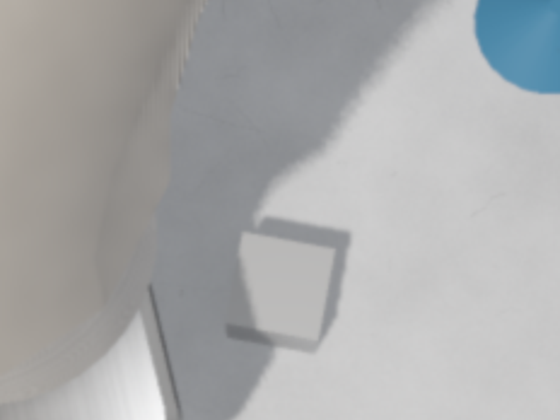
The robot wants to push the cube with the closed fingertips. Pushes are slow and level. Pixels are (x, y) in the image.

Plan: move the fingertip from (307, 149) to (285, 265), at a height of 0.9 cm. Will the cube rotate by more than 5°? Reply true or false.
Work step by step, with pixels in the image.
In the image, it goes mostly down.
The center of mass is at (279, 294).
The push's line passes through the center of mass.
Pushing down, through the center of mass, slides it with almost no turn.
Answer: false
